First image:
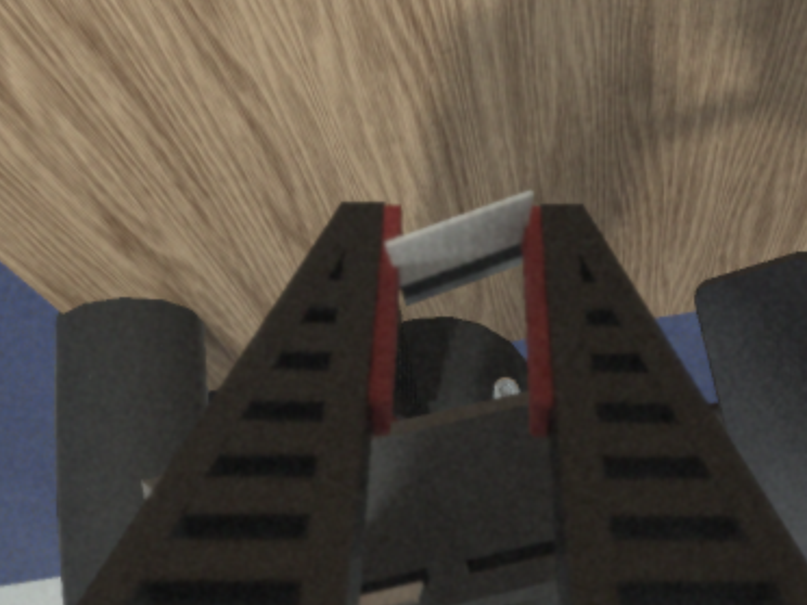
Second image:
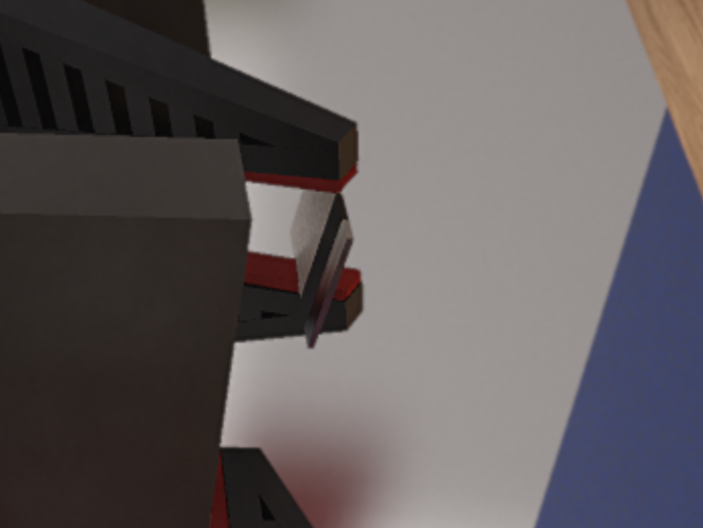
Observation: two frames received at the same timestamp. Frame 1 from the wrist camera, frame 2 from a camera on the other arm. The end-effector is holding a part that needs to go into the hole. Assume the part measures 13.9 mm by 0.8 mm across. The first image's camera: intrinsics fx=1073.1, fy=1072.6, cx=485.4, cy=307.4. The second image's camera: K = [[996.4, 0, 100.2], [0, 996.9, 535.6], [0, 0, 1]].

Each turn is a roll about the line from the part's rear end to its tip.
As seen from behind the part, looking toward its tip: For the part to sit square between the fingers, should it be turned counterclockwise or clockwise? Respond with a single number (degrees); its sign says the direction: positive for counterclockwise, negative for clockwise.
-21
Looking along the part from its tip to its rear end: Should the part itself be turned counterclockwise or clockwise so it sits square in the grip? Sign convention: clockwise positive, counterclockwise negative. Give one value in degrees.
-21
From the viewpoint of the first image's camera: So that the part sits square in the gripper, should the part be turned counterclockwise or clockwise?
Clockwise
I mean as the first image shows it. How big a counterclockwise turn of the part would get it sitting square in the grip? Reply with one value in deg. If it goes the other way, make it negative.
-21
